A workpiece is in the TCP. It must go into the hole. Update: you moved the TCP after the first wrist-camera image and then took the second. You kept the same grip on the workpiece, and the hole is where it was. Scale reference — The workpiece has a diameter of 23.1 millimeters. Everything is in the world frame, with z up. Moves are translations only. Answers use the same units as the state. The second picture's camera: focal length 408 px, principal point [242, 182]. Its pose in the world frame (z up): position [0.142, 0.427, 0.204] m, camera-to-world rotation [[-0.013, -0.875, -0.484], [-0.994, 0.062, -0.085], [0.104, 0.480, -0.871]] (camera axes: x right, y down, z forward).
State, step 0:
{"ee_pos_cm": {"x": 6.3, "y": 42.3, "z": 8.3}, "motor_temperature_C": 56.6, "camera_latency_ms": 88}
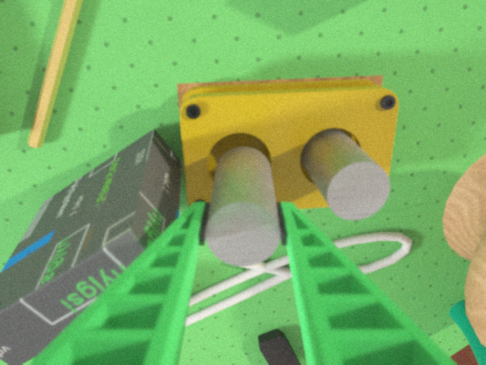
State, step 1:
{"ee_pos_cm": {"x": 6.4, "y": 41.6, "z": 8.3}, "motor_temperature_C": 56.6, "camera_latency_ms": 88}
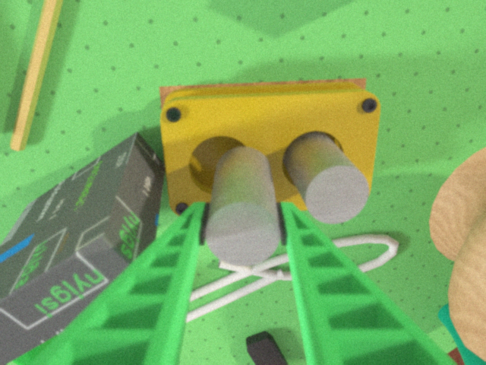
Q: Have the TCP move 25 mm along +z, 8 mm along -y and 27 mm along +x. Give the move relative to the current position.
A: {"x": 2.7, "y": -0.8, "z": 2.5}
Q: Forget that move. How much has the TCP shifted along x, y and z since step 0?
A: {"x": 0.1, "y": -0.7, "z": 0.0}
